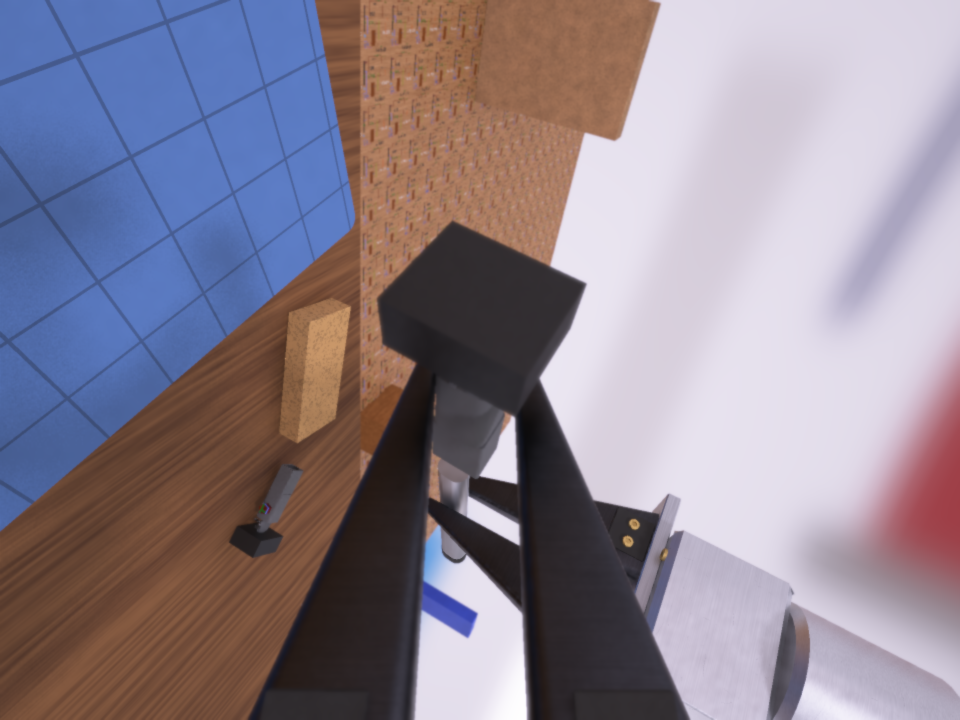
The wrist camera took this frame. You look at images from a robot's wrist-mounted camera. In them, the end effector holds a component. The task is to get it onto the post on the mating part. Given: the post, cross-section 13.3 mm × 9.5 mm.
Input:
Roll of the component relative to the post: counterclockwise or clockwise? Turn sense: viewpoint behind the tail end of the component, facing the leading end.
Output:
Counterclockwise

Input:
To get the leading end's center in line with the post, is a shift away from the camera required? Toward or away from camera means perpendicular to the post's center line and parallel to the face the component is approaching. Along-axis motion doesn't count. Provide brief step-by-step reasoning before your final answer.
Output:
Leading end at x=465, y=449, post at x=453, y=468
Gap along the axis ≈ 26.0 mm
Pushed straight on, it lands at x=464, y=479
Its miss has a component of 10.6 px towards the camera
Scale that way ≈ 2.41 px/mm
Offset = 10.6 / 2.41 = 4.4 mm
So: Yes

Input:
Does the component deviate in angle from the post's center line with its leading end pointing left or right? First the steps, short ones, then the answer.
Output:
Leading end at x=465, y=449
50 mm back along its center line: x=474, y=372
If it were straight, that would be at x=467, y=368
The difference has a component of 7.1 px right
At about 3.72 px/mm, that's 7.1 / 3.72 = 1.9 mm
Its tail end leans asin(1.9 / 50) = 2° that way, so its leading end points left
So: Left

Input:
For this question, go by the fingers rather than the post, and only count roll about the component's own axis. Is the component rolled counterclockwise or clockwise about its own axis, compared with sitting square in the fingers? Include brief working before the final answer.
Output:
Across its leading end, its midline runs from x=442, y=436 to x=487, y=463
Square in the fingers, that would run from x=438, y=448 to x=491, y=450
So it's rolled about 30° clockwise
So: Clockwise

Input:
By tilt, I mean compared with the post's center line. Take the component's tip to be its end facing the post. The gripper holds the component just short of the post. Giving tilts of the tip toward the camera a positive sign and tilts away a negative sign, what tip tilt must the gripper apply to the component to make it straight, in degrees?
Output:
+2°

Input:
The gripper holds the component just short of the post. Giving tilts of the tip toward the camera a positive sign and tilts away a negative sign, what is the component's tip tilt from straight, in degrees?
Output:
-2°
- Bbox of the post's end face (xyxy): [437, 454, 469, 482]
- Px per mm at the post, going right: 2.5
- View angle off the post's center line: 24°
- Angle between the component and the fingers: 88°
